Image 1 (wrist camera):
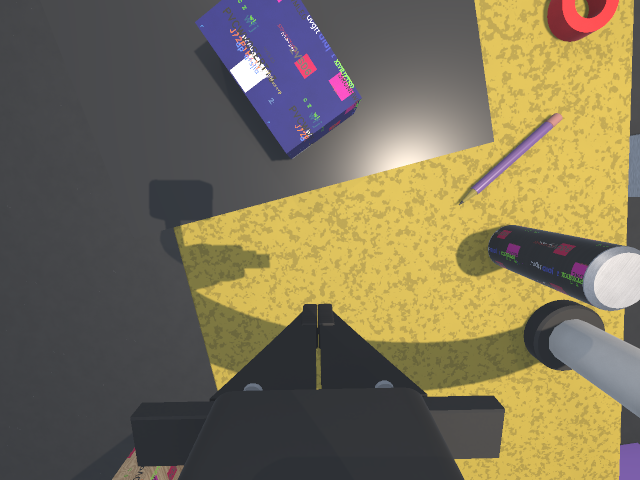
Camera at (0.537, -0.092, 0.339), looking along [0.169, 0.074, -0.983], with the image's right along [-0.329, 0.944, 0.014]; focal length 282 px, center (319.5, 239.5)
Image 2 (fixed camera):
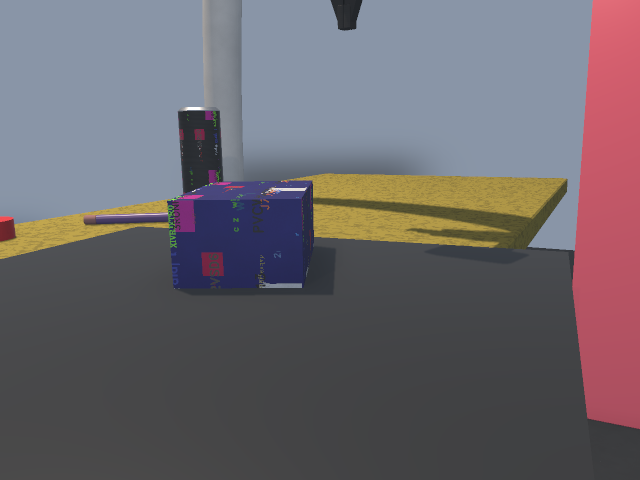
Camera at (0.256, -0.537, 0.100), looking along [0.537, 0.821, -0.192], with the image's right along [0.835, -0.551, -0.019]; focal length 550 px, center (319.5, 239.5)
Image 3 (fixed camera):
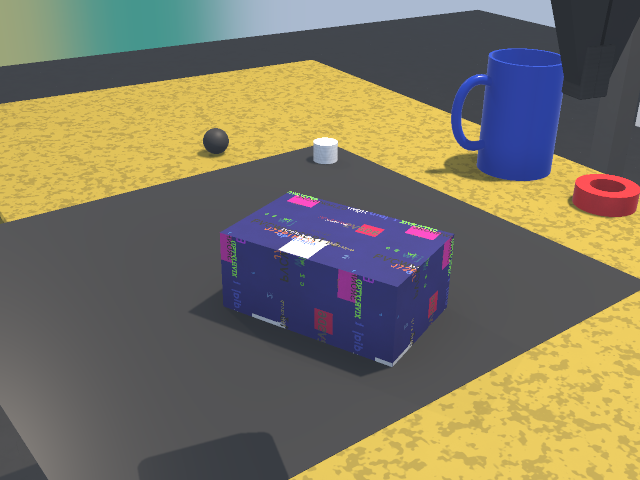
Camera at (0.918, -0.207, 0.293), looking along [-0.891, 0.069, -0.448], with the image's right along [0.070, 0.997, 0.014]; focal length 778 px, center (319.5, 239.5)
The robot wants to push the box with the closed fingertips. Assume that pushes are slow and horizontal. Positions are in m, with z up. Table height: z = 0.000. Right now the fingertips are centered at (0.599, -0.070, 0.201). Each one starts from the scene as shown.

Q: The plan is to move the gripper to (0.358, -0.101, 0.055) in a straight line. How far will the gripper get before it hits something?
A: All the way

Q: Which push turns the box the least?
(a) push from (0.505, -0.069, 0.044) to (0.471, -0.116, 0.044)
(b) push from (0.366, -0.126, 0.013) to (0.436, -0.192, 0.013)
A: (a)

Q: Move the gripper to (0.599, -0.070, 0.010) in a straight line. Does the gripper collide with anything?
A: No
